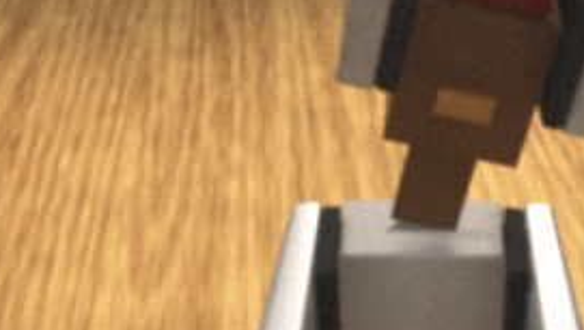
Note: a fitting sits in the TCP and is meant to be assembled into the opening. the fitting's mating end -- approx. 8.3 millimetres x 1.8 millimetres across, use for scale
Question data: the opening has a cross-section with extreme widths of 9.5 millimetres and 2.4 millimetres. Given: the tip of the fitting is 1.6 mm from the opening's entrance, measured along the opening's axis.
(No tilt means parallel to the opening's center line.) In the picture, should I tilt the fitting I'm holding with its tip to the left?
No
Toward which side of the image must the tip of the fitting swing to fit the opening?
Right
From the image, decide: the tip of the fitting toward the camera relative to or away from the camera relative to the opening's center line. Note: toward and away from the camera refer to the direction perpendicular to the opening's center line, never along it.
Toward
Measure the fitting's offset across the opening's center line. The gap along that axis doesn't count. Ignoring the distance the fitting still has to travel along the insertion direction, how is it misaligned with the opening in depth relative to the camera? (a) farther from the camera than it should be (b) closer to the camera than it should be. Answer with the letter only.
b
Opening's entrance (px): (422, 226)
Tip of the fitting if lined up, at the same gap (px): (422, 215)
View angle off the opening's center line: 58°
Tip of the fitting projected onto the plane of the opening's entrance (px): (422, 233)
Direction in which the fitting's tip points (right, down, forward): [-0.24, 0.77, 0.59]
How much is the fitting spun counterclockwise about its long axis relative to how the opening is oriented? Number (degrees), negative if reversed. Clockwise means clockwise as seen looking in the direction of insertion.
-1
